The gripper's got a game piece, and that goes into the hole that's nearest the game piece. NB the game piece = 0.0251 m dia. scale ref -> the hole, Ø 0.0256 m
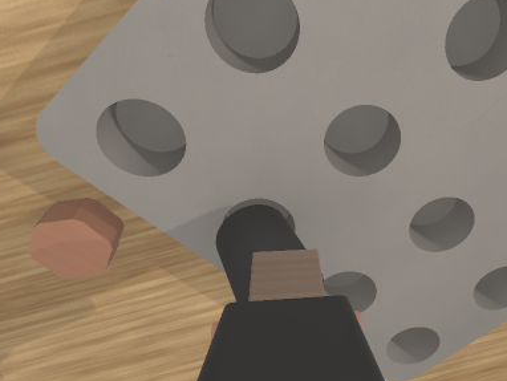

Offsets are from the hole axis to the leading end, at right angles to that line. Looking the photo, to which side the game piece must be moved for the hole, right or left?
Right
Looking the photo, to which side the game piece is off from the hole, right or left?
Left
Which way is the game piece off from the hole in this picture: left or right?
left
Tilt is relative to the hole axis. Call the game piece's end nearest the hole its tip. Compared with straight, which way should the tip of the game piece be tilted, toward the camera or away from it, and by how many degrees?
Toward the camera, 5°
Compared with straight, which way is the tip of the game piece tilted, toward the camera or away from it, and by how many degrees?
Away from the camera, 5°
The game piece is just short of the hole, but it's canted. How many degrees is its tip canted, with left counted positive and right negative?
+18°
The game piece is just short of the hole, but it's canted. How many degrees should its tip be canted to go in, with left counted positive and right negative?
-18°
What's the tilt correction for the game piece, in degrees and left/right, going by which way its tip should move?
18° right
